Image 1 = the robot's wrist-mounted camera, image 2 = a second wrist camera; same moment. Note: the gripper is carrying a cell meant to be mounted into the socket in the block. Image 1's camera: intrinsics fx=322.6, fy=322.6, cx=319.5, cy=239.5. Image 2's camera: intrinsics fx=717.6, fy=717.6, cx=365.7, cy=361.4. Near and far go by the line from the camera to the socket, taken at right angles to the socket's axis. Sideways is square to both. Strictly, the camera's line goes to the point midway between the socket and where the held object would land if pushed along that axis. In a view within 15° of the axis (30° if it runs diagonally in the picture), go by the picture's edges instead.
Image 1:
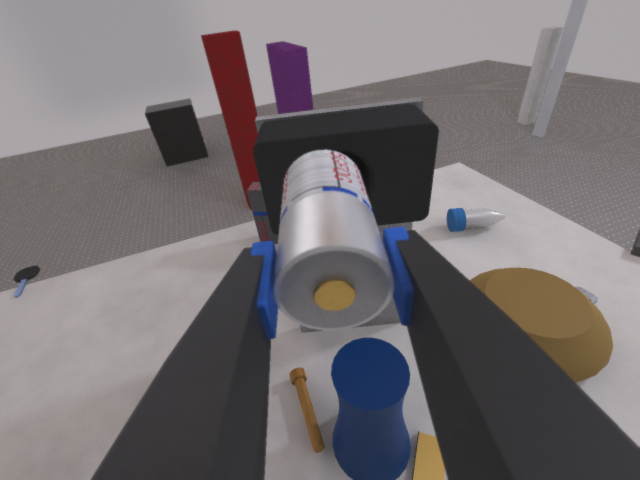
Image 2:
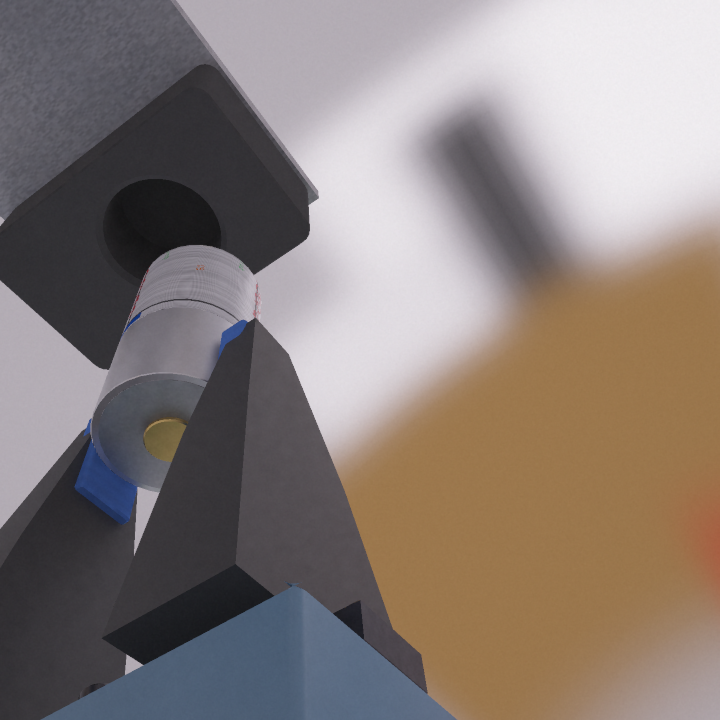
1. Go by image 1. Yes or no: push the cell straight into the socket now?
No. Move the cell 6.5 mm right and 14.1 mm away from the camera. Then push it straight in.
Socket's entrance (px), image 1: [336, 185]
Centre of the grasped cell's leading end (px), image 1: [323, 187]
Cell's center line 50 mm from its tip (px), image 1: [331, 266]
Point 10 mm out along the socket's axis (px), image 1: [338, 194]
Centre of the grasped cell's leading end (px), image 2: [201, 298]
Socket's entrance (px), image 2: [162, 237]
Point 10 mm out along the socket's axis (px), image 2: [157, 251]
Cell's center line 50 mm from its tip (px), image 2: [179, 406]
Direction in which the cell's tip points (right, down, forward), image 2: [-0.09, -0.55, 0.83]
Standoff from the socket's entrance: 26.3 mm
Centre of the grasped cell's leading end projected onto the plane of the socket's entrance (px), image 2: [210, 258]
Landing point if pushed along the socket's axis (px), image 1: [320, 161]
